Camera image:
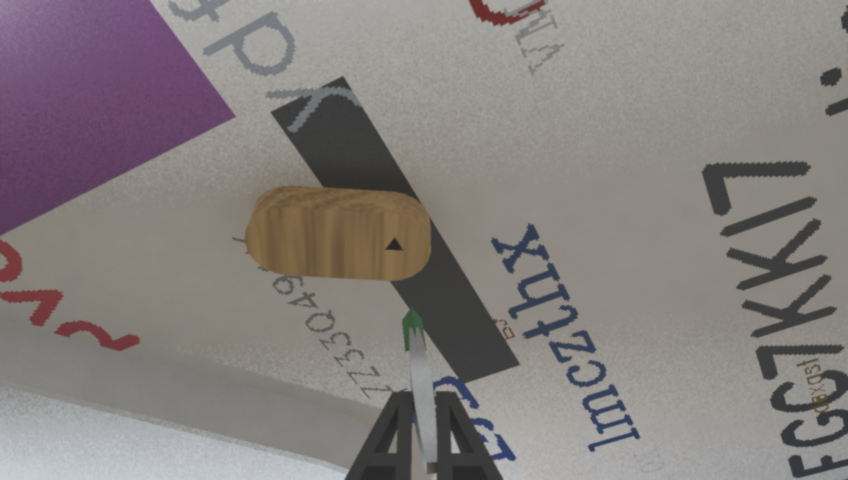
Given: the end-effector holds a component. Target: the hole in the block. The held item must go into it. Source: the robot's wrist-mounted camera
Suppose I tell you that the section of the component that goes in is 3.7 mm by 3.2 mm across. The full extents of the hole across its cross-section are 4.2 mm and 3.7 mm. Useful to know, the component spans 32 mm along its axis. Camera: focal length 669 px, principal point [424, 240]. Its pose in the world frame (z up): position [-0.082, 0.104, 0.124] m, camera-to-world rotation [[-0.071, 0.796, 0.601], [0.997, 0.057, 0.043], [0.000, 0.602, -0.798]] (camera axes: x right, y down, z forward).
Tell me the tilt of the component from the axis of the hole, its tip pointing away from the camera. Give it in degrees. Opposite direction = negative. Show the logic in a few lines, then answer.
If it were straight, the component would be seen about 43° from end-on
It's seen about 44° from end-on
Its tail end leans 44 - 43 = 1° away from the camera, so its tip points towards the camera
=> -1
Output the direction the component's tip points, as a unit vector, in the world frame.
[0.00, -0.11, -0.99]
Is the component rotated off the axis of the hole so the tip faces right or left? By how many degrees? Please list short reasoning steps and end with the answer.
Tip at [411, 315]
30 mm back along its center line: [430, 458]
If it were straight, that would be at [408, 458]
The difference has a component of 21.8 px right
At about 6.92 px/mm, that's 21.8 / 6.92 = 3.2 mm
Its tail end leans asin(3.2 / 30) = 6° that way, so its tip points left
=> 6 deg left
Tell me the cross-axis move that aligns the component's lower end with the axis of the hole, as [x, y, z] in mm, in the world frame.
[5.4, -3.8, 0.0]
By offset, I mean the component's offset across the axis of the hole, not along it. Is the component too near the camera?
Yes
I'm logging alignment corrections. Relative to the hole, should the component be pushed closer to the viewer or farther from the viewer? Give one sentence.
It should be pushed farther from the viewer.
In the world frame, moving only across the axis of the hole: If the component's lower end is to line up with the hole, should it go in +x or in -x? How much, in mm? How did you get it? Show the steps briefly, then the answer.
Move right ≈ -3.9 mm, along [-0.02, 1.00, 0.00]
Move away from the camera ≈ 5.3 mm, along [1.00, 0.02, 0.00]
x: -3.9 × -0.02 + 5.3 × 1.0 = 5.4 mm
=> 5.4 mm +x
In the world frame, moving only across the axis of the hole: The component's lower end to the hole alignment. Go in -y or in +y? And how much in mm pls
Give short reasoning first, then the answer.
Move right ≈ -3.9 mm, along [-0.02, 1.00, 0.00]
Move away from the camera ≈ 5.3 mm, along [1.00, 0.02, 0.00]
y: -3.9 × 1.0 + 5.3 × 0.02 = -3.8 mm
=> 3.8 mm -y
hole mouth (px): [394, 245]
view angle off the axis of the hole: 38 deg
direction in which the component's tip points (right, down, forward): [-0.10, -0.60, 0.79]
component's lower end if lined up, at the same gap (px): [389, 335]
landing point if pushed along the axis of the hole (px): [413, 226]
